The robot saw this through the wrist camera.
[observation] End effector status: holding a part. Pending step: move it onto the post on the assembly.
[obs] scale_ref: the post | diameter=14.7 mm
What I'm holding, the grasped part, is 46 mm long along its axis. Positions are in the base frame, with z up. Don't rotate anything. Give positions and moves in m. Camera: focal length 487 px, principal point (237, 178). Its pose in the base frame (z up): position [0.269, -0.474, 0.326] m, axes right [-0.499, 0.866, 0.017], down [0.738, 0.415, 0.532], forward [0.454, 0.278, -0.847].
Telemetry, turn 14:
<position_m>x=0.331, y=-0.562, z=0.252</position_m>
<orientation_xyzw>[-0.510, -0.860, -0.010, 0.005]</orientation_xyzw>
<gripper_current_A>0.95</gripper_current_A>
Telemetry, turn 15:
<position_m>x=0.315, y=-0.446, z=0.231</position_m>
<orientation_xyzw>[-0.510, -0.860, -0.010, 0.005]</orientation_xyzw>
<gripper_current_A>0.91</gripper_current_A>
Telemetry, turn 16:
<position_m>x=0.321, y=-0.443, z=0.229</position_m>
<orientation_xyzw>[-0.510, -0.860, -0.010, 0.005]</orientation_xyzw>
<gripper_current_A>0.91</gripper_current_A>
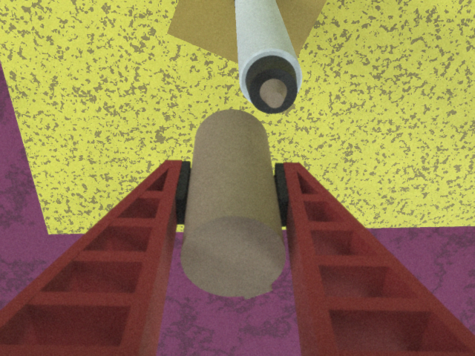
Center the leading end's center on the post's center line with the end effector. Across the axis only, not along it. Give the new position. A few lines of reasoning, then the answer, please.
Now at x=0.321, y=-0.443, z=0.229
Move by x=-0.014, y=0.005, z=0.000
x: 0.321 - 0.014 = 0.307
y: -0.443 + 0.005 = -0.438
z: 0.229 + 0.000 = 0.229
Final answer: x=0.307, y=-0.438, z=0.229
